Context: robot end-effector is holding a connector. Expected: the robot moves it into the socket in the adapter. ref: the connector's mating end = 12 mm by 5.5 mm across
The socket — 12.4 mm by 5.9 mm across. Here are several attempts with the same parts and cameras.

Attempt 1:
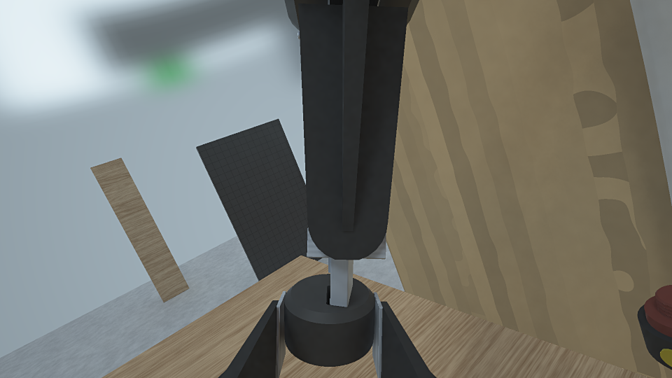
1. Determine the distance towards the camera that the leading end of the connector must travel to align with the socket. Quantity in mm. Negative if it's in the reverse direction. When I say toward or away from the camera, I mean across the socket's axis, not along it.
-2
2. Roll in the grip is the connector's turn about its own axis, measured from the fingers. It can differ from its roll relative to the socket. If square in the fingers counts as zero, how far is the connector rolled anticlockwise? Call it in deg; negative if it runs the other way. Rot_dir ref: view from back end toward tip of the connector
-11.3
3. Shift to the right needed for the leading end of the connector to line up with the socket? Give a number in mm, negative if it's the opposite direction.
-2
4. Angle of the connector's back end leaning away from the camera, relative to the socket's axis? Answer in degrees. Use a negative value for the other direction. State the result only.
-6.7

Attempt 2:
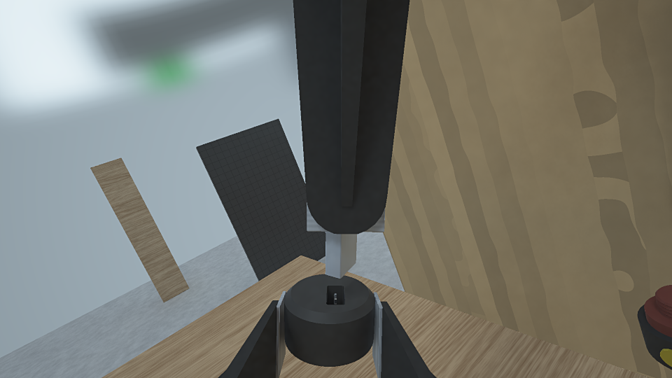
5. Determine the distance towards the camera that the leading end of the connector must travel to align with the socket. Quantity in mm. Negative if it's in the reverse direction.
0
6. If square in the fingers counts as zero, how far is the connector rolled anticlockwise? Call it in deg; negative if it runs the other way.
-28.3
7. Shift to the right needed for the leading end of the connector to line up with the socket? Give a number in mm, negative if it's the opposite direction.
-2
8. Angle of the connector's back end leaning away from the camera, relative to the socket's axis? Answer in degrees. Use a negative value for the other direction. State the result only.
-4.9

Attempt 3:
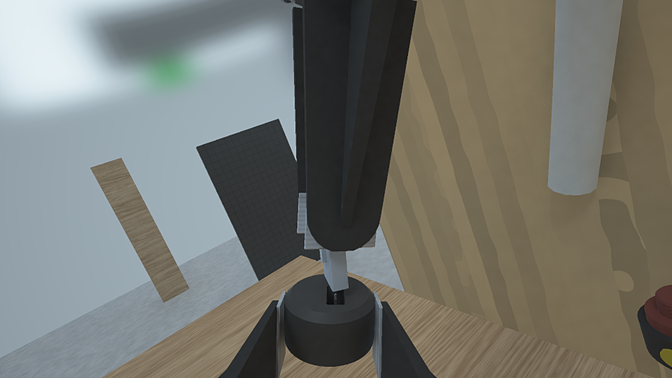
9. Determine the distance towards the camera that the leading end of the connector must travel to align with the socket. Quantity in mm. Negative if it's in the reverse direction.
3
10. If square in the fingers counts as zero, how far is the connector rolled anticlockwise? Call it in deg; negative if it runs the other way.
0.0
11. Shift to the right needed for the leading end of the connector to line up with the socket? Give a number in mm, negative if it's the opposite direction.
0
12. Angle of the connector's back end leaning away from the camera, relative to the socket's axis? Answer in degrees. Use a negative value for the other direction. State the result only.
-2.5

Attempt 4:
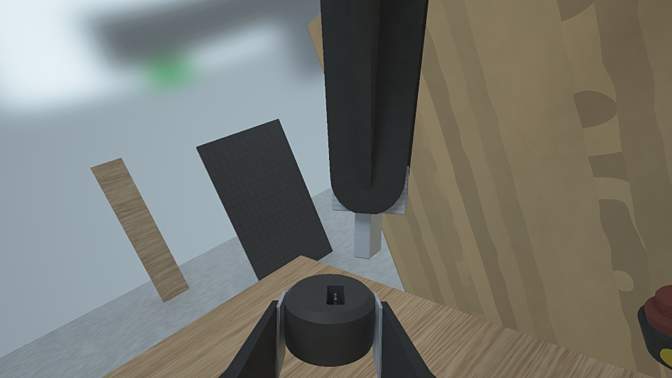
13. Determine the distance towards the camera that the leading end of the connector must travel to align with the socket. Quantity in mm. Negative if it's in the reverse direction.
4
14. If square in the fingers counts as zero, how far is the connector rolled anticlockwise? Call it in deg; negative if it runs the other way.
-9.8
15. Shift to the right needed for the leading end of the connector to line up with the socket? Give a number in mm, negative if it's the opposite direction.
-10
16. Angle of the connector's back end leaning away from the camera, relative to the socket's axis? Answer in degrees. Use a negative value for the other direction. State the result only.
4.7

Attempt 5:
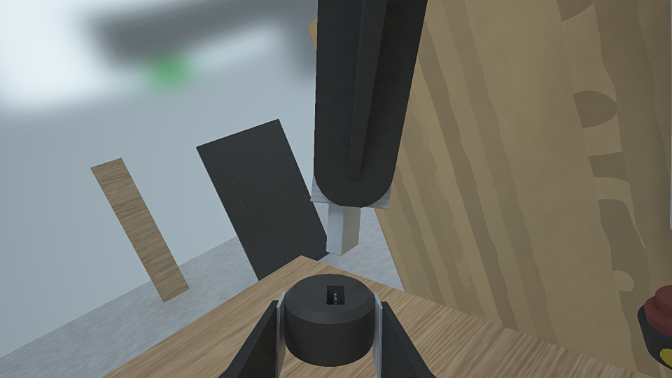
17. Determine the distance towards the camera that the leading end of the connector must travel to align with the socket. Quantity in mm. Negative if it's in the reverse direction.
-1
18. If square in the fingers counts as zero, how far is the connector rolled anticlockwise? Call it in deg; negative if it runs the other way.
-30.6
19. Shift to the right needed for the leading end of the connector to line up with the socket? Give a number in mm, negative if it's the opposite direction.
-2
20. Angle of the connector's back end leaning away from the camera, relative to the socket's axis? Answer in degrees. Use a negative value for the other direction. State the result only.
-0.9

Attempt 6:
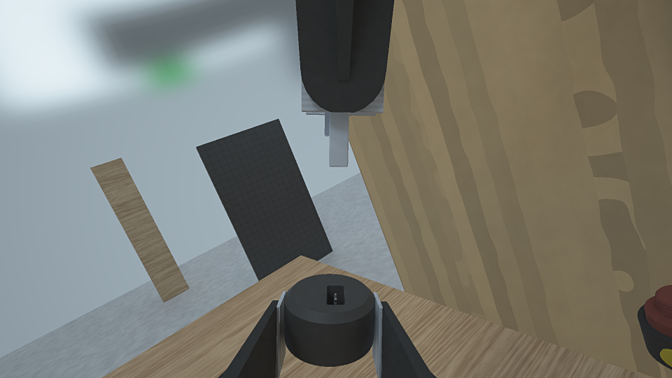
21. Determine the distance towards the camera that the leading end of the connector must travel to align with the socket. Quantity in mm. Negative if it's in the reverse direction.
0
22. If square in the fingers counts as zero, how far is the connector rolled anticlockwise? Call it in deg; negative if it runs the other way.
0.0
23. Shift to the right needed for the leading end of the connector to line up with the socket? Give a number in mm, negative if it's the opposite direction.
0
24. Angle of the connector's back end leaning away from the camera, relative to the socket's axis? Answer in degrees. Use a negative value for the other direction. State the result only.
0.0

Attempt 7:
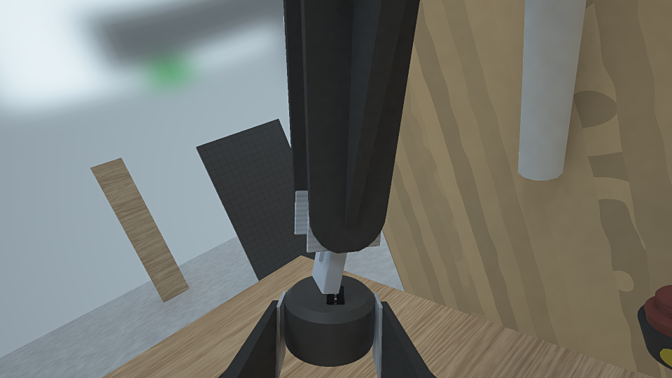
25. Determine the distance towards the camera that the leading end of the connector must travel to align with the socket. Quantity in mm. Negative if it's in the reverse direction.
-3
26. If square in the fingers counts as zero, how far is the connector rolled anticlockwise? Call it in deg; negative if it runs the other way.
0.1
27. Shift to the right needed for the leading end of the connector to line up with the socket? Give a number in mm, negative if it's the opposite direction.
4
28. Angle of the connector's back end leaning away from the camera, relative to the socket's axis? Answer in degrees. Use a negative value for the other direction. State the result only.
-0.7
